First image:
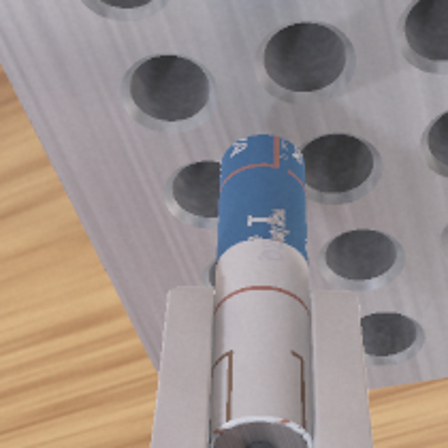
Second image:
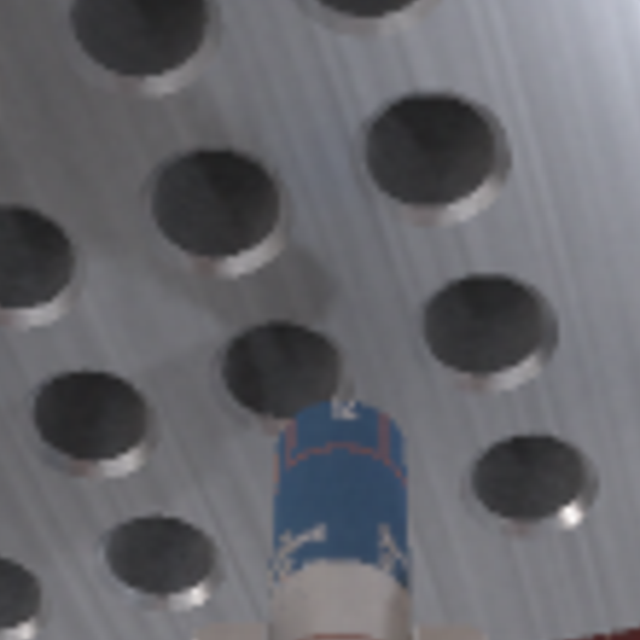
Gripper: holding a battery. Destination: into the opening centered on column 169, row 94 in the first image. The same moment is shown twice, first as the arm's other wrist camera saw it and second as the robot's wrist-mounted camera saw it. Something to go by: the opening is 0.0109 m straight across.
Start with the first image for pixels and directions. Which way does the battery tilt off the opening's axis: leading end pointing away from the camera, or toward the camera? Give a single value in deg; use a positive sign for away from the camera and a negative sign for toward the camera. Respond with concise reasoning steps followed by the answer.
If it were straight, the battery would be seen about 40° from end-on
It's seen about 40° from end-on
Its back end leans 40 - 40 = 0°
So: 0
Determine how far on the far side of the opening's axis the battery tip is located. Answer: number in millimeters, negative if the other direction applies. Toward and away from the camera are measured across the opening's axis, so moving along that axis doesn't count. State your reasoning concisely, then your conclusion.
The first image: leading end at [262, 165], opening at [169, 94]
The second image: leading end at [341, 447], opening at [484, 334]
Let g be the gap along the axis, d the offset away from the first image's camera, and s the offset to the right in the first image
s ≈ 12.6 mm
In the first image it looks 7.6 mm out along the axis: 0.6 g + 0.8 d - 0.05 s = 7.6
In the second image it looks 8.1 mm out along the axis: 0.6 g - 0.79 d - 0.14 s = 8.1
Solving: g = 15.1 mm, d = -1.0 mm
So: -1.0
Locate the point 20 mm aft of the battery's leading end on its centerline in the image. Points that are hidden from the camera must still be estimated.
[261, 279]
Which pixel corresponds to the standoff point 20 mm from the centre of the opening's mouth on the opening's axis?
[159, 192]
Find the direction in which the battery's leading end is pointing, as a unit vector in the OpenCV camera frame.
[0.05, -0.72, 0.69]
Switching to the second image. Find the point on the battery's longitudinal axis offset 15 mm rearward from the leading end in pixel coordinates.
[340, 575]
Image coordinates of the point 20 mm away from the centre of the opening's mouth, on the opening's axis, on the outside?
[498, 484]
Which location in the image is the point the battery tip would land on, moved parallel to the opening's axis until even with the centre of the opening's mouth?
[341, 337]
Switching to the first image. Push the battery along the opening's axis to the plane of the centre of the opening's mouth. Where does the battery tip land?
[263, 93]
